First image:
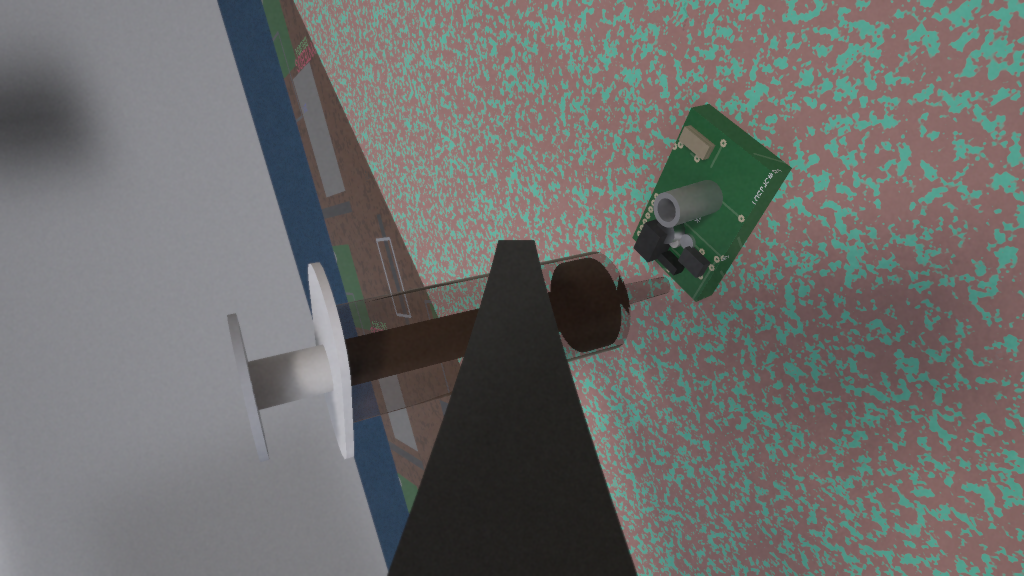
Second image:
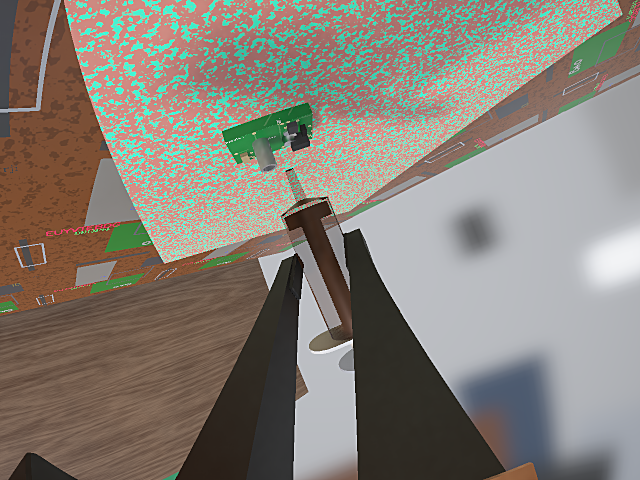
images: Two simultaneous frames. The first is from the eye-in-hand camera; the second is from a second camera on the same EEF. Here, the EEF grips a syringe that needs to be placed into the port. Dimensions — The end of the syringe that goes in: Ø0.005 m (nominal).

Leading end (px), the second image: (289, 169)
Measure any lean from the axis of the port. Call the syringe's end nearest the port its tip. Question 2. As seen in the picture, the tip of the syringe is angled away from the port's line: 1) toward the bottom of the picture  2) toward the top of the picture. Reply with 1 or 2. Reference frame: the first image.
1
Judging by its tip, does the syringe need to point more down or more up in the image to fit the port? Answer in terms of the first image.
up
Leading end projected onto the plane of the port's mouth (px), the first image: (694, 273)
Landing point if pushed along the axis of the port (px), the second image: (282, 150)
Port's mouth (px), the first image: (666, 210)
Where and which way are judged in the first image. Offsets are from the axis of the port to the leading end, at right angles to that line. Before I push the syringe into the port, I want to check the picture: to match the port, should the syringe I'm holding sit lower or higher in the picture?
higher
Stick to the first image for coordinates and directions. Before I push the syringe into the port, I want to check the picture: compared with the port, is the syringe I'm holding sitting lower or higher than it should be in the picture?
lower
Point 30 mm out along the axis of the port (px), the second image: (288, 223)
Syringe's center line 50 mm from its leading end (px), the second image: (331, 273)
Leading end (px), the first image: (664, 285)
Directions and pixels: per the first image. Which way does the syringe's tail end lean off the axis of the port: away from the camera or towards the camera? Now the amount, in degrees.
Away, 7.2°
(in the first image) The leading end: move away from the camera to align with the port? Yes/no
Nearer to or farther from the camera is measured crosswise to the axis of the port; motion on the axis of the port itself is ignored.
Yes
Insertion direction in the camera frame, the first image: [0.82, -0.29, 0.49]
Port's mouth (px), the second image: (269, 168)
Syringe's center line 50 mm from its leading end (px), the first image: (469, 333)
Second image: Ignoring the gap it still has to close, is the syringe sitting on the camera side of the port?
Yes
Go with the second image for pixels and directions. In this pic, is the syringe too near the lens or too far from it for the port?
Too near
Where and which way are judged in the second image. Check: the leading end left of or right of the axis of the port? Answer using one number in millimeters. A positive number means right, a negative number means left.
+8.6
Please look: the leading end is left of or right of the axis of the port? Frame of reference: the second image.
Right
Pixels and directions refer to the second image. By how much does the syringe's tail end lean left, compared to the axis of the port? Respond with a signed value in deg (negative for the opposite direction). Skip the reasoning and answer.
-2.2
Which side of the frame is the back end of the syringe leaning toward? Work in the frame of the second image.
Right
